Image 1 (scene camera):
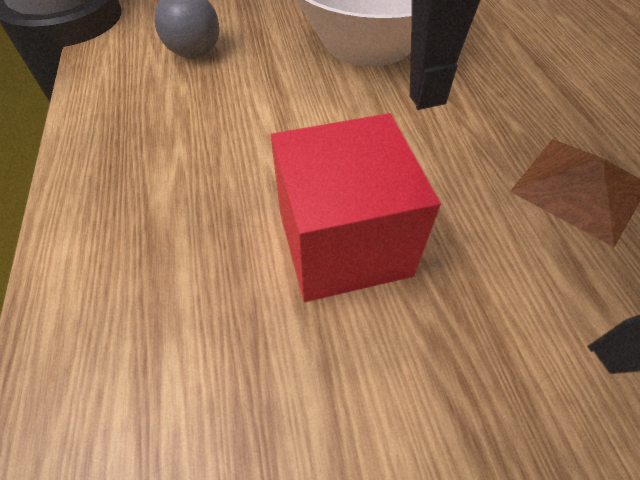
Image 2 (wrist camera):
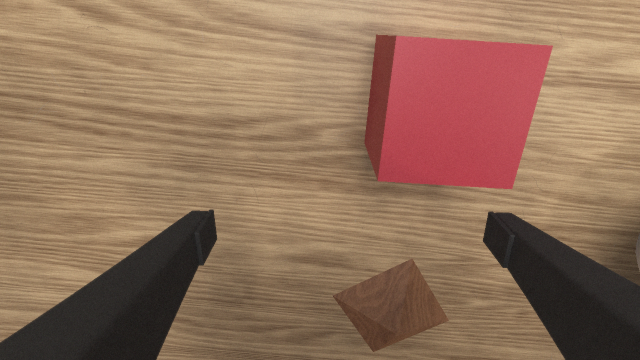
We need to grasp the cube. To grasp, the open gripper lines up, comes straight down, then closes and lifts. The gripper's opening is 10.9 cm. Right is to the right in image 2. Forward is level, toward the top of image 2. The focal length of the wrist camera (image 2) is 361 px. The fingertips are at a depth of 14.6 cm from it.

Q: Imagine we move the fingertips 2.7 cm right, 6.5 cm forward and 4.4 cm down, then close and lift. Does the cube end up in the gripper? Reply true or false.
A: true

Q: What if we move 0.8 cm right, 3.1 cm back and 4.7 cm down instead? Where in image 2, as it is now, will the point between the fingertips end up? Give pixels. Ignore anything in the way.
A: (357, 232)

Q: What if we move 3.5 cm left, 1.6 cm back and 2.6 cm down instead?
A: (275, 227)

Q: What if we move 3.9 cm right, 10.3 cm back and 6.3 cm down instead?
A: (396, 313)

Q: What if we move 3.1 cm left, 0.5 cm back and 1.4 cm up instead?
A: (270, 255)
